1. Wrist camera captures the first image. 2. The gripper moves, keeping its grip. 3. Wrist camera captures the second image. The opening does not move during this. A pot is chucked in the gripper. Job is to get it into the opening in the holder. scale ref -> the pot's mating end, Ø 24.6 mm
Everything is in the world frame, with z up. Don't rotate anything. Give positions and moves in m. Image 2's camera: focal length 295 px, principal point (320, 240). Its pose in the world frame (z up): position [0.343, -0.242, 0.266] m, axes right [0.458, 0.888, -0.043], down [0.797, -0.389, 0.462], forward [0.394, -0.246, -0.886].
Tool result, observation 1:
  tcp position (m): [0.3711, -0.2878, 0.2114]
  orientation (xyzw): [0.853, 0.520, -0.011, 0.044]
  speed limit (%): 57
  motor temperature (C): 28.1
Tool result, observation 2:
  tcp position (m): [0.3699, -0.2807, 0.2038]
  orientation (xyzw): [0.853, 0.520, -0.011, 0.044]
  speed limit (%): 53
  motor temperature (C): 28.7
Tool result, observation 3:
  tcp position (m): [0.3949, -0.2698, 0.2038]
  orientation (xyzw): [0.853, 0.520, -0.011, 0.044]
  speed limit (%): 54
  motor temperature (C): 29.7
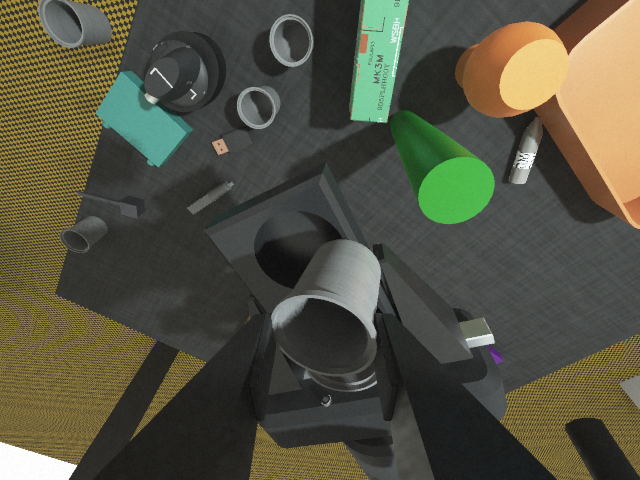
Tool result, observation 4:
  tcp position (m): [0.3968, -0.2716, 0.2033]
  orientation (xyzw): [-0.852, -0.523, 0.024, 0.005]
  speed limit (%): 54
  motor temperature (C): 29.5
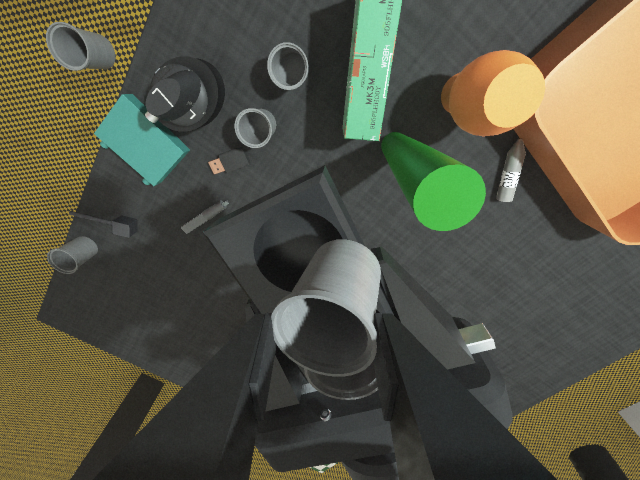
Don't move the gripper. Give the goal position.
[0.3968, -0.2716, 0.2033]

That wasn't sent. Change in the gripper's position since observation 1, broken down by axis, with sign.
[0.0257, 0.0162, -0.0081]
